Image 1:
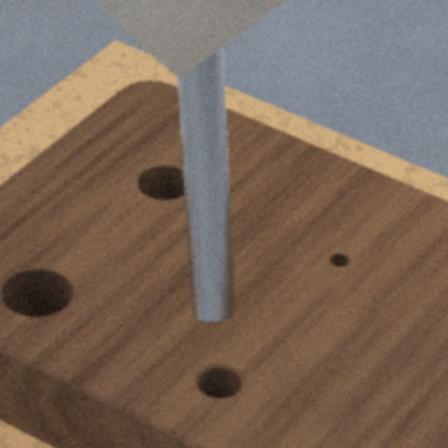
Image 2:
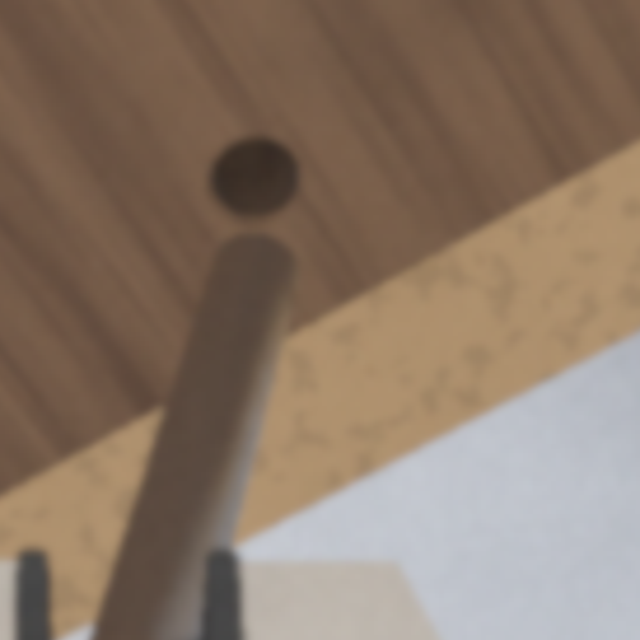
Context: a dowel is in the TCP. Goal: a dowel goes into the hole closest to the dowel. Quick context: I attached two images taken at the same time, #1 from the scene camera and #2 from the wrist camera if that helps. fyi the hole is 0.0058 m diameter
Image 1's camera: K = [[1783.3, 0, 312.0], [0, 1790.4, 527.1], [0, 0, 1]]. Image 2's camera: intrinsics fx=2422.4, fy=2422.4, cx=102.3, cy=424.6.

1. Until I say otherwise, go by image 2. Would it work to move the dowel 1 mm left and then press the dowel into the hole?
No. That move goes the wrong way. Tilt the dowel's tail end 11° right and 4° away from the camera, pivoting on its tip. Move the dowel 1 mm right. Then push it straight in.
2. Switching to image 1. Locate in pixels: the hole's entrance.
[219, 380]
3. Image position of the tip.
[213, 313]
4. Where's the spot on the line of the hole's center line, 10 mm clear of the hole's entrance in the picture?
[220, 322]
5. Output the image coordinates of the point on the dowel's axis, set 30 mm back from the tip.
[201, 85]
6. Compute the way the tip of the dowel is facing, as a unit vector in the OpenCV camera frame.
[0.01, 0.80, 0.60]
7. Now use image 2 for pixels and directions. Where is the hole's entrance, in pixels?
[256, 181]
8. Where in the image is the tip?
[256, 269]
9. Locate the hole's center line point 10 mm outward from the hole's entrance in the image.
[268, 253]
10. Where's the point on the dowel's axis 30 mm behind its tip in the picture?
[179, 534]
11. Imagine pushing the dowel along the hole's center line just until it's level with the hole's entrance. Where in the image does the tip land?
[243, 189]
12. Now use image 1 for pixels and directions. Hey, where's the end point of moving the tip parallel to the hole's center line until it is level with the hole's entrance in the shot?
[213, 378]
